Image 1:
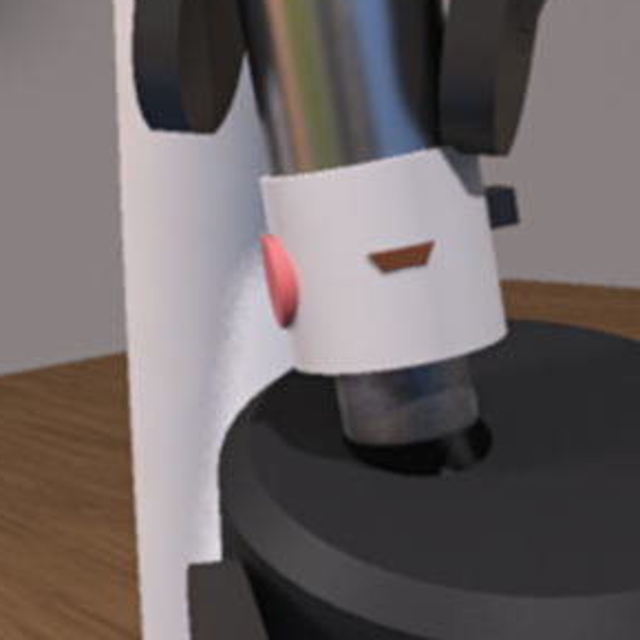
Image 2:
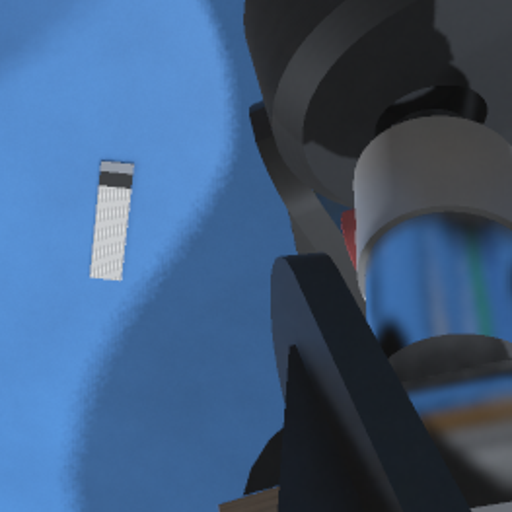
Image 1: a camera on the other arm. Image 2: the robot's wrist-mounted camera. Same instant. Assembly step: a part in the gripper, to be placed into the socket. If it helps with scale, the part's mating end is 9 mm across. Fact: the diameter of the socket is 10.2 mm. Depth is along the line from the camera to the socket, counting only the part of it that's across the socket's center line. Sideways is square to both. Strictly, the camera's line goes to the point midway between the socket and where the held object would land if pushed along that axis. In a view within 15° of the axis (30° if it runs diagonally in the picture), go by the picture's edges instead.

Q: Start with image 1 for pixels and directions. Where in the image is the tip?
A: (411, 427)

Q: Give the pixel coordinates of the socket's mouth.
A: (416, 436)

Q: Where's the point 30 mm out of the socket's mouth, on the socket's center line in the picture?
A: (432, 25)

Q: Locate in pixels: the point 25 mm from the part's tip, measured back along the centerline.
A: (350, 71)

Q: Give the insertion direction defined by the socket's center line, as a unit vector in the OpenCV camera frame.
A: [0.13, 0.86, 0.50]

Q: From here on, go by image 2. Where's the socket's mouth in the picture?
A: (430, 122)

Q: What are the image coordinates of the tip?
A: (432, 147)

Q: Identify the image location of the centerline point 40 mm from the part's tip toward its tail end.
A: (474, 469)

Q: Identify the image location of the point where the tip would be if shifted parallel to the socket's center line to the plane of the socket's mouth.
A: (427, 133)

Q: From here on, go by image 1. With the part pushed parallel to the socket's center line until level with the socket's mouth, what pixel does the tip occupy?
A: (410, 448)

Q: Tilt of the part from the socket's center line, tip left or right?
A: right

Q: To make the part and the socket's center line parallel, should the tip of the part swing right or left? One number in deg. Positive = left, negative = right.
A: 11.0

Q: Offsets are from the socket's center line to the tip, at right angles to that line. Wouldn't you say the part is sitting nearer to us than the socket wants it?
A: Yes

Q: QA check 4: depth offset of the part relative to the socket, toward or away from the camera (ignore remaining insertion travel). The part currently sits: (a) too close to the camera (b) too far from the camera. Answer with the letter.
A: a

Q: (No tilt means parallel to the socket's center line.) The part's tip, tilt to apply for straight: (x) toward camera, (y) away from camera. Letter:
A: y

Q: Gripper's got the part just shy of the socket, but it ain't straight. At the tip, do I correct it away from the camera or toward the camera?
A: Away

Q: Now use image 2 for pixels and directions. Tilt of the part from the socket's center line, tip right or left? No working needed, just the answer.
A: right

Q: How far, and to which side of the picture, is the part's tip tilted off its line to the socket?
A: 7.5° to the right

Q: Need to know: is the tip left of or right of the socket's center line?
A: left

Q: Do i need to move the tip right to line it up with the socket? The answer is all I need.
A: yes
